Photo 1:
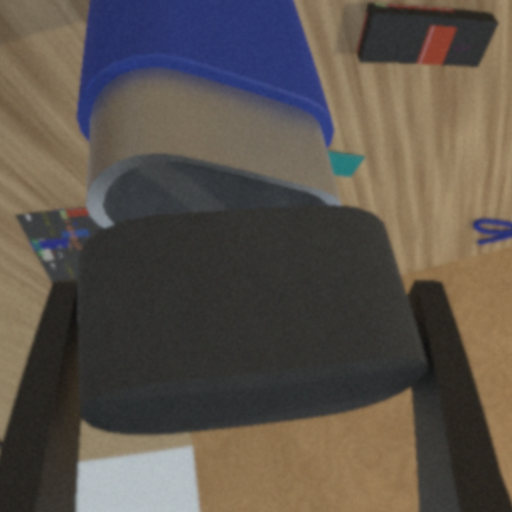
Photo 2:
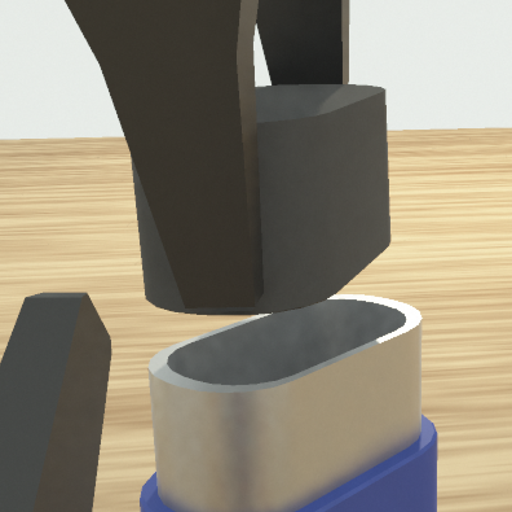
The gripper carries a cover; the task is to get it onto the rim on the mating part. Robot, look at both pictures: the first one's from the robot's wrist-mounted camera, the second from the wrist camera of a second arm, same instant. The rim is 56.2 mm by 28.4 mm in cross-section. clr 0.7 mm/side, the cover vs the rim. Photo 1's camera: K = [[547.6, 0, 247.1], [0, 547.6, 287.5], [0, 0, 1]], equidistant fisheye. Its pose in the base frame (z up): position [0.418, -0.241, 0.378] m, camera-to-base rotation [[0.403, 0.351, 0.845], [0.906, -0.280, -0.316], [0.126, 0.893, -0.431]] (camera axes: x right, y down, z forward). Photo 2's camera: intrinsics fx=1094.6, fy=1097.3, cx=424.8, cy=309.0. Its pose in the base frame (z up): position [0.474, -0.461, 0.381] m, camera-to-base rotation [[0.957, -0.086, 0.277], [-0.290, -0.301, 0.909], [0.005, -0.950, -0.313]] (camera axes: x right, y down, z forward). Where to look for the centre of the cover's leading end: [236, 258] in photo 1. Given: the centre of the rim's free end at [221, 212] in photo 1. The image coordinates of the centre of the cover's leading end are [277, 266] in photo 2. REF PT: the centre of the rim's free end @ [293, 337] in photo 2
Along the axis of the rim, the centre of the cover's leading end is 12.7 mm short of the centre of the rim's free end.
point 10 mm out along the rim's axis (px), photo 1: [226, 254]
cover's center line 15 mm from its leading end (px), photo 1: [247, 329]
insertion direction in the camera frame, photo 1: [-0.13, -0.89, 0.43]
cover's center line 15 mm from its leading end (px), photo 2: [272, 182]
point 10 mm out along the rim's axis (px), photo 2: [291, 283]
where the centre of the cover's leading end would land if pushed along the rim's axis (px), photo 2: [280, 333]
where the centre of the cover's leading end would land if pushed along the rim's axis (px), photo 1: [228, 204]
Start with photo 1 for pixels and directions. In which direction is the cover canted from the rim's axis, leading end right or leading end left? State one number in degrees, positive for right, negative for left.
-1
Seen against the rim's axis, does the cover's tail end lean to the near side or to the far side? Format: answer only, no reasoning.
near side
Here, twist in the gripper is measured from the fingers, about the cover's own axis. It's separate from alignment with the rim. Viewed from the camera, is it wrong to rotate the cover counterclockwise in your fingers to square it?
No
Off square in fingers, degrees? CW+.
+6°
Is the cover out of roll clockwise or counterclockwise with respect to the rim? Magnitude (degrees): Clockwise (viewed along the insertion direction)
23° counterclockwise
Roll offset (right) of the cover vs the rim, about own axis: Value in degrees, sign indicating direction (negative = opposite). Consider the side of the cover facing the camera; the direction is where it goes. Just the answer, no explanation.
-23
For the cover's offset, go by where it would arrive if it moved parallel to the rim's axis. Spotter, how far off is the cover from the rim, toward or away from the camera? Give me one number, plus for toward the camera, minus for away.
+2.8 mm
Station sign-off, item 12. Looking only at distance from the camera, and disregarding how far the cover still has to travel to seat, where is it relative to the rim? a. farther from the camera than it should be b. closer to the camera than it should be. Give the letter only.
b
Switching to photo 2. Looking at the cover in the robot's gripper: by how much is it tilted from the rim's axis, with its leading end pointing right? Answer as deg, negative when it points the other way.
2
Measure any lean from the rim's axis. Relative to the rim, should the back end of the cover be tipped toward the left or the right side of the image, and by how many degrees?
Toward the right side, 2 degrees
